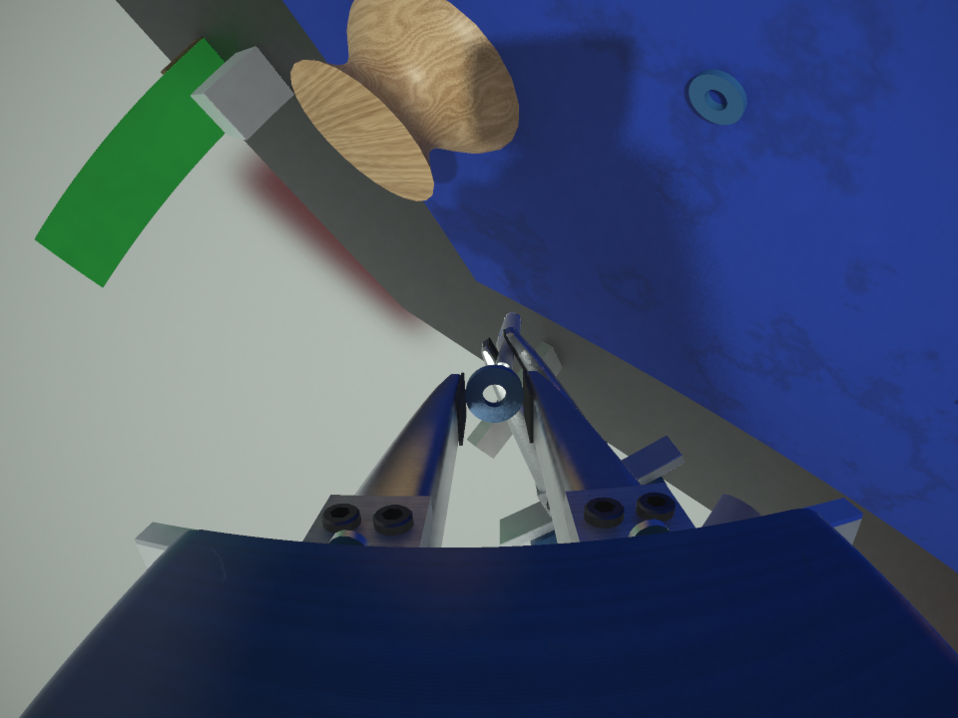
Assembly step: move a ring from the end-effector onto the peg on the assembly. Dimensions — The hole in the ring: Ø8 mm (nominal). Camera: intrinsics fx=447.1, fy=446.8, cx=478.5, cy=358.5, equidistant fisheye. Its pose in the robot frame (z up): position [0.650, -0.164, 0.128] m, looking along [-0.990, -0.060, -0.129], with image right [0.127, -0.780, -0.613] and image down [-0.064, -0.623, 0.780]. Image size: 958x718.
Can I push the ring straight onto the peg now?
Not yet. Tilt the ring's tail end 5° left and 4° toward the top of the picture, pivoting on its leading end. Move the ring 0.18 cm right and 0.07 cm toward the top of the picture. Then guide it straight on.
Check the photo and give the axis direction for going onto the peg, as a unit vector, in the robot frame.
[-0.94, 0.00, -0.35]
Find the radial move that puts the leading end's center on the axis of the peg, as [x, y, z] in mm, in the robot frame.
[0.6, -1.0, -1.6]
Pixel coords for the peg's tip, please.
(503, 370)
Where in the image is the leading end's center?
(494, 391)
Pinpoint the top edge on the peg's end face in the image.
(503, 362)
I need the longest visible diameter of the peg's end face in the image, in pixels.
18
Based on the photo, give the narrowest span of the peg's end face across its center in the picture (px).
18
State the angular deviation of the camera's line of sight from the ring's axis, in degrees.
21
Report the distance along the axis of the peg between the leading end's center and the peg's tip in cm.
Unclear from nearly end-on: about 1.50 to 3.40 cm. A side view would help.
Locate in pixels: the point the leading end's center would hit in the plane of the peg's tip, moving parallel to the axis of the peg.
(498, 372)
